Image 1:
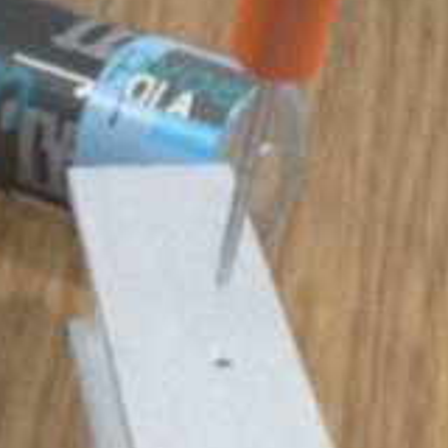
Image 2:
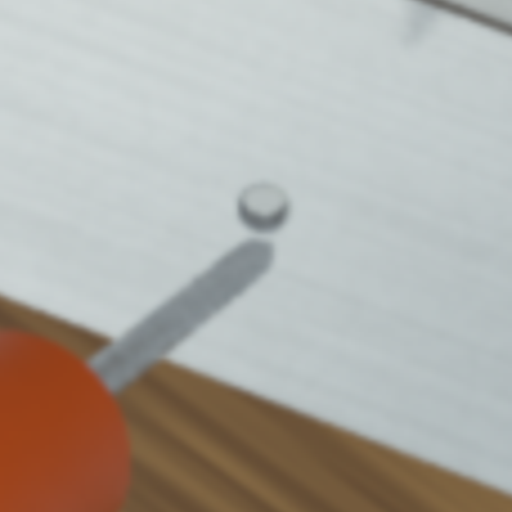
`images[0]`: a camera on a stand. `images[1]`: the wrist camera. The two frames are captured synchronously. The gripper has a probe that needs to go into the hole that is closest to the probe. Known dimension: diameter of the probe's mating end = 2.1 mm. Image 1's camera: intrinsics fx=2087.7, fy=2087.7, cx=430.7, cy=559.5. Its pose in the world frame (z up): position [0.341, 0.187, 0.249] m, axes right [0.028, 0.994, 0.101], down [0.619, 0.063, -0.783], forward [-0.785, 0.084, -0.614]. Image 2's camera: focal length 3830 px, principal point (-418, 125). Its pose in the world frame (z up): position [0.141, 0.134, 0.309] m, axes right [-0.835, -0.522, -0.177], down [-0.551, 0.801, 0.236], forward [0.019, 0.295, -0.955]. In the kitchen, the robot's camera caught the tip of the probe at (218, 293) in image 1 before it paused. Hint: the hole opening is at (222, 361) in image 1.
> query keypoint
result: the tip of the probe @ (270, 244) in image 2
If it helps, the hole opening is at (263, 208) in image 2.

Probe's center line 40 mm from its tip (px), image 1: (275, 47)
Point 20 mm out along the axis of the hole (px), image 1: (229, 226)
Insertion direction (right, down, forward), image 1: [-0.10, 0.78, 0.61]
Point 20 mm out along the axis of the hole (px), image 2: (260, 309)
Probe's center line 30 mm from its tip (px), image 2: (84, 392)
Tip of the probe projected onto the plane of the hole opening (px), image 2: (271, 194)
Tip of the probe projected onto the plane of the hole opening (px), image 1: (215, 361)
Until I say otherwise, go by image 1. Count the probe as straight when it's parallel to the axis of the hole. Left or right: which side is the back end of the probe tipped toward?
Right
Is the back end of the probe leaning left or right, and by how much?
Right, 7°
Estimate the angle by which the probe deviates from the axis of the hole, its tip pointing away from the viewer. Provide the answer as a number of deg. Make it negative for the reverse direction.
14
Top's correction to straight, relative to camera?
14° away from the camera.
